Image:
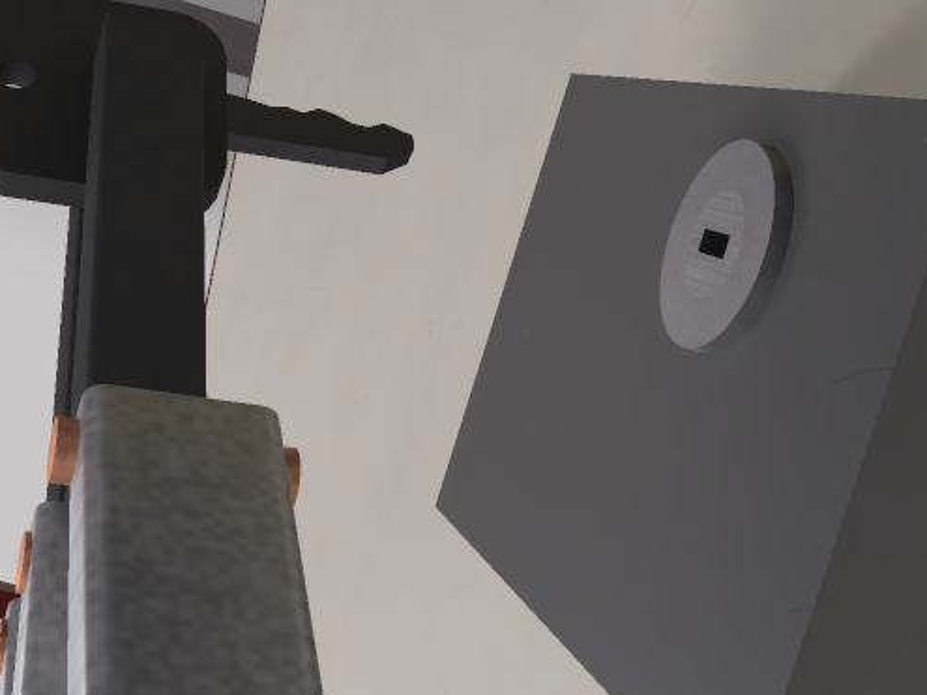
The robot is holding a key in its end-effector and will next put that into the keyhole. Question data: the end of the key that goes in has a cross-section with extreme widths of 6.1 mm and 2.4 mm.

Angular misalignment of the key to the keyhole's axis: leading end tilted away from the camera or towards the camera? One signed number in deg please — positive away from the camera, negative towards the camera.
+1
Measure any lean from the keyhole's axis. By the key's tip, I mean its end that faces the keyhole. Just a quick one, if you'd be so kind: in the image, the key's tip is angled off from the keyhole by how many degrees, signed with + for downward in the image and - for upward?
-7°
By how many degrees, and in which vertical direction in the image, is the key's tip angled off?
7° up
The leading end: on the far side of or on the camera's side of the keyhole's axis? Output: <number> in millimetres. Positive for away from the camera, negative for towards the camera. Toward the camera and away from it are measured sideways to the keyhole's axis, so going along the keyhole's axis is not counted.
-1.2
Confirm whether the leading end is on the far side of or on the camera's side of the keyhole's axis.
Camera's side
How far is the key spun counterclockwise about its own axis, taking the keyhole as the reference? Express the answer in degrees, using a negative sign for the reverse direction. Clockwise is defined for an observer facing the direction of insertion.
-42
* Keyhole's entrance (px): (714, 243)
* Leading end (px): (409, 150)
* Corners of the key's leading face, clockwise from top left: (412, 135), (414, 148), (407, 164), (405, 151)
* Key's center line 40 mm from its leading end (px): (25, 87)
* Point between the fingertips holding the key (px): (136, 86)
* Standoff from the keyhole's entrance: 35.0 mm
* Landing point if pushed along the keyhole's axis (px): (720, 242)
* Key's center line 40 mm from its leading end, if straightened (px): (35, 38)
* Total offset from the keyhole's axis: 1.3 mm
